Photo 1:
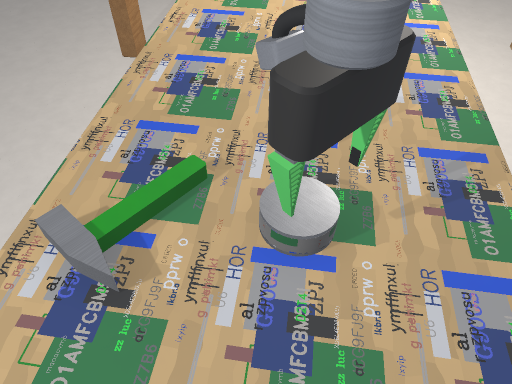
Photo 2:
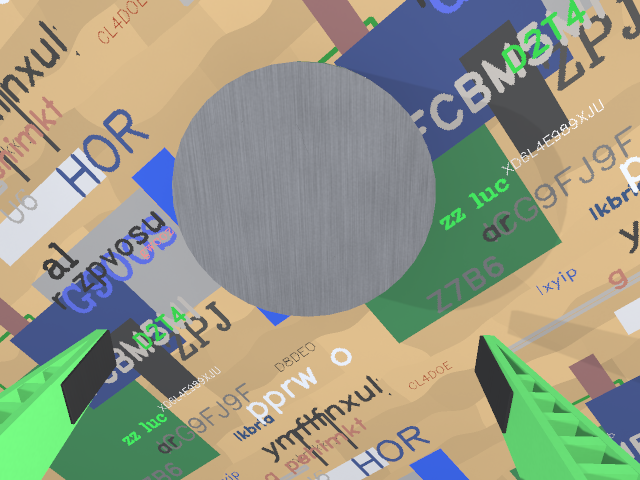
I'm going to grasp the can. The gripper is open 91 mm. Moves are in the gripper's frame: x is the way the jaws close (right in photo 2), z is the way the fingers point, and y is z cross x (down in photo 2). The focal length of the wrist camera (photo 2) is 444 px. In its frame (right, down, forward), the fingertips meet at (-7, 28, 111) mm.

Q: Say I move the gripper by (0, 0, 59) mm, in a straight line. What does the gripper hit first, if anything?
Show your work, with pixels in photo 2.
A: Path of the gripper's tip: (292, 350) to (306, 254)
Height above the table: 80 mm to 21 mm
Nothing is in the way.
Answer: Nothing

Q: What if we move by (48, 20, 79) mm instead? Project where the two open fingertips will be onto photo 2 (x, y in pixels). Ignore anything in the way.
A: (314, 279) and (528, 281)

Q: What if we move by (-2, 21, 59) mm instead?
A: (187, 303) and (419, 306)

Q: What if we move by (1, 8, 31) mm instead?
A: (165, 310) and (448, 314)
